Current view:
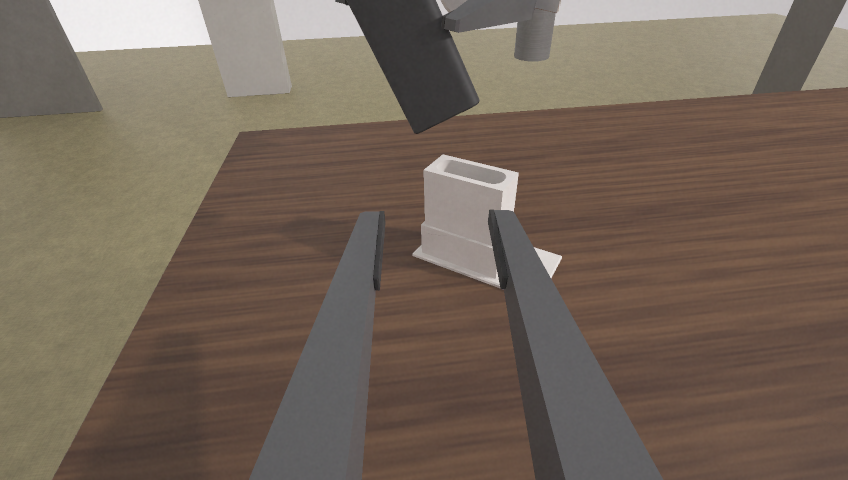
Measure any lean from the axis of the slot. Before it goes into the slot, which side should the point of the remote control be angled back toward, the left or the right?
It should be angled back toward the left.
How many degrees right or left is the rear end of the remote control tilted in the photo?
26.9° left.
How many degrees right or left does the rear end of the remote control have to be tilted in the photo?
26.9° right.
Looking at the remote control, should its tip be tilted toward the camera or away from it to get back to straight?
away
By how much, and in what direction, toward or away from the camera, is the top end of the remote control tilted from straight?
13.0° away from the camera
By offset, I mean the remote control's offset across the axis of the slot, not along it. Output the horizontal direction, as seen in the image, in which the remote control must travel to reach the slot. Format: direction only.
right
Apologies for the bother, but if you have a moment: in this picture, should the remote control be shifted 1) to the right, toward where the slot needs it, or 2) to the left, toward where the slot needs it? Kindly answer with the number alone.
1
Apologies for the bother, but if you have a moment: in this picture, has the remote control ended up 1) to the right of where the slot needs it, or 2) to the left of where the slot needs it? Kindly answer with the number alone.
2
